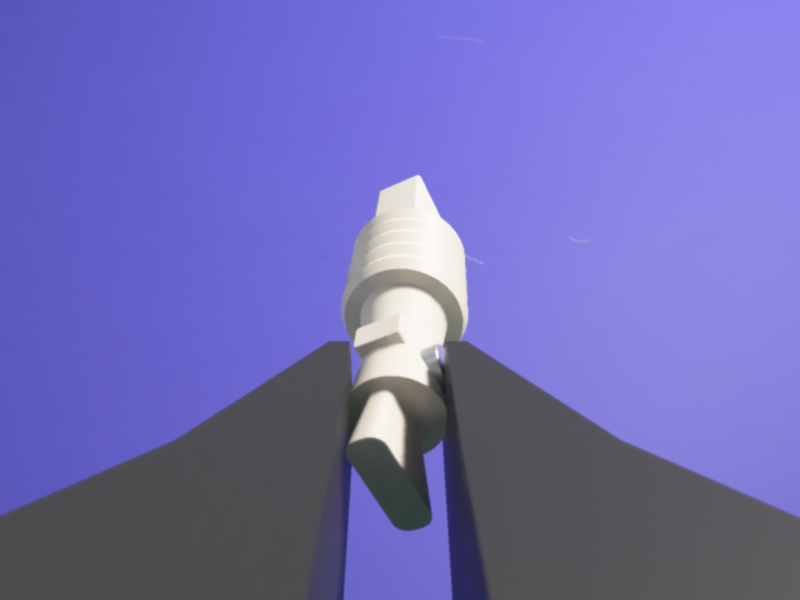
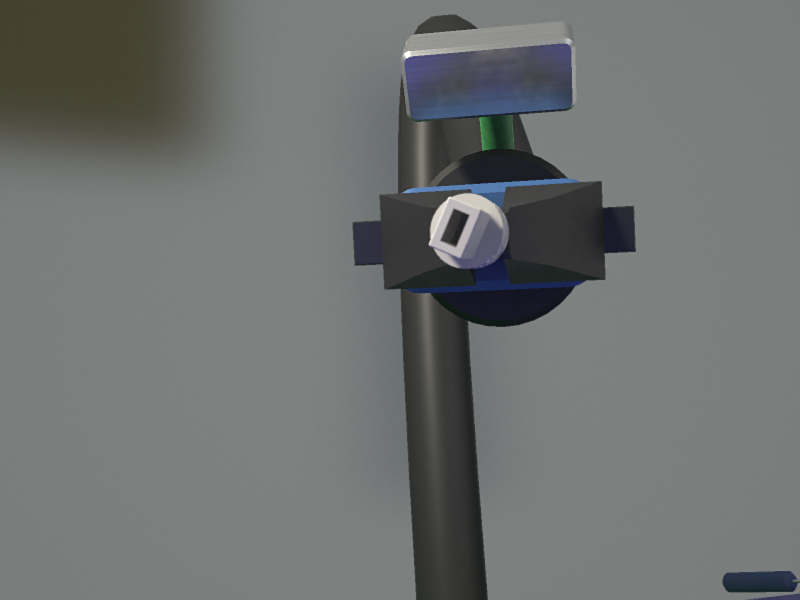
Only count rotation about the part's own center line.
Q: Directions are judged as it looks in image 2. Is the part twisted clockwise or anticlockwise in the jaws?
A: Clockwise

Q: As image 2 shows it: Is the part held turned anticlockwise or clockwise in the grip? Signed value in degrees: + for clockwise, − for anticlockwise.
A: 26
